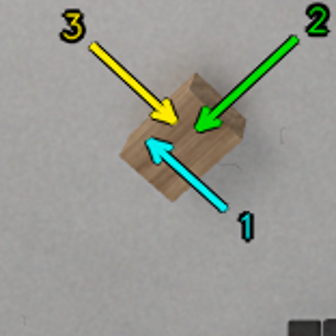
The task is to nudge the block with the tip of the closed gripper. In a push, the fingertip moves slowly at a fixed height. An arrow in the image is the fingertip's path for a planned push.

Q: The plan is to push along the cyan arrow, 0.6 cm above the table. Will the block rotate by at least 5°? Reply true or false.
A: true
